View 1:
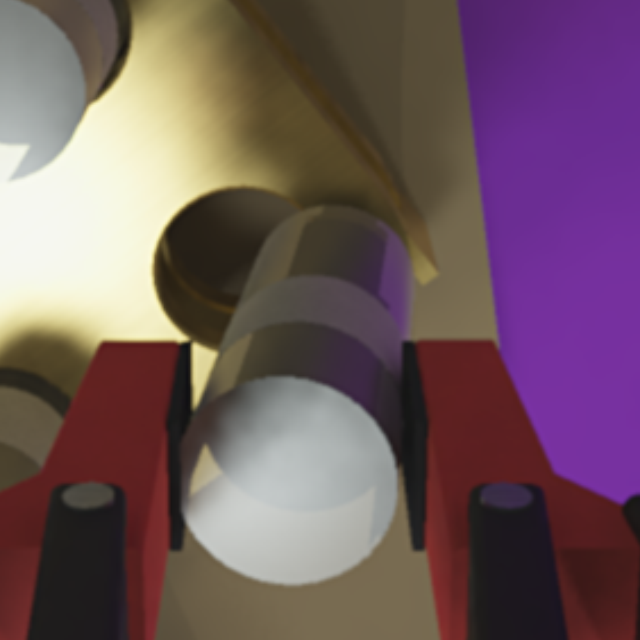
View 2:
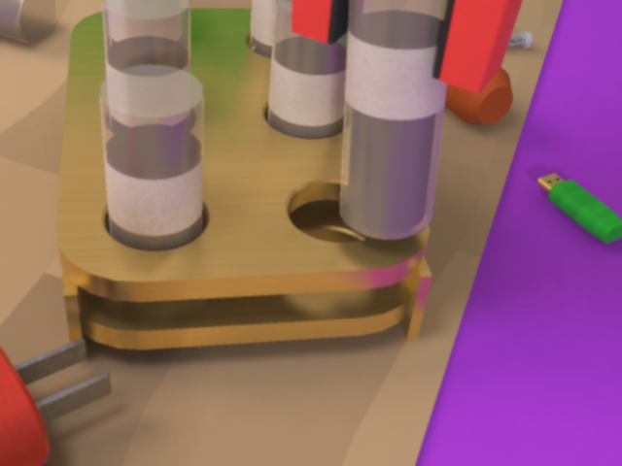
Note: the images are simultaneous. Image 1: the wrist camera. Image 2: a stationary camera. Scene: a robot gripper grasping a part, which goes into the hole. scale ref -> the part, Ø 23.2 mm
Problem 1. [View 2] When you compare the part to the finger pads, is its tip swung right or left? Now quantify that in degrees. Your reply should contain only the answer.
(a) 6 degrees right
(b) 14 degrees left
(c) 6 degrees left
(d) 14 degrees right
a
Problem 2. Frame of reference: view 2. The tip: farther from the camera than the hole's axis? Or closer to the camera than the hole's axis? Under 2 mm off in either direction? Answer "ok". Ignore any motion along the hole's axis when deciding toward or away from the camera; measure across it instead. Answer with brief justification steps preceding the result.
View 2: tip at [385, 215], hole at [335, 209]
View 1: tip at [334, 280], hole at [242, 272]
Let g be the gap along the axis, d the offset away from view 2's camera, and s the offset to the right in view 2
s ≈ 12.9 mm
In view 2 it looks 0.1 mm out along the axis: 0.79 g + 0.61 d - 0.02 s = 0.1
In view 1 it looks -0.1 mm out along the axis: 0.35 g - 0.84 d - 0.41 s = -0.1
Solving: g = 4.0 mm, d = -4.5 mm
Answer: Closer
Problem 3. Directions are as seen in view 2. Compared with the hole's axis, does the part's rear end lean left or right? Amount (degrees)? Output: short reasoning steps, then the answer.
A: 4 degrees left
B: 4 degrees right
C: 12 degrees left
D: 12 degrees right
Tip at [385, 215]
50 mm back along its center line: [400, 28]
If it were straight, that would be at [417, 37]
The difference has a component of 17.9 px left
At about 4.55 px/mm, that's 17.9 / 4.55 = 3.9 mm
Its rear end leans asin(3.9 / 50) = 4° that way, so its tip points right
Answer: A
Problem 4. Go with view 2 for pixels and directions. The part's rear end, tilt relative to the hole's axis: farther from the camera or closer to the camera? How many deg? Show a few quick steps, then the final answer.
Tip at [385, 215]
50 mm back along its center line: [400, 28]
If it were straight, that would be at [417, 37]
The difference has a component of 7.8 px farther from the camera
At about 2.04 px/mm, that's 7.8 / 2.04 = 3.8 mm
Its rear end leans asin(3.8 / 50) = 4° that way, so its tip points closer to the camera
Answer: 4 degrees farther
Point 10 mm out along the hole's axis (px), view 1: [239, 297]
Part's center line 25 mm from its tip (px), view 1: [320, 341]
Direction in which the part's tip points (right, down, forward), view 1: [0.10, -0.23, 0.97]
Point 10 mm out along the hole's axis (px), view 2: [340, 178]
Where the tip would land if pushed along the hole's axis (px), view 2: [383, 227]
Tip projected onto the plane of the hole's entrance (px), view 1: [334, 270]
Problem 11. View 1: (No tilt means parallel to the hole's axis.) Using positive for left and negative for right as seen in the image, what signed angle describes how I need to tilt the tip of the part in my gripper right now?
6°
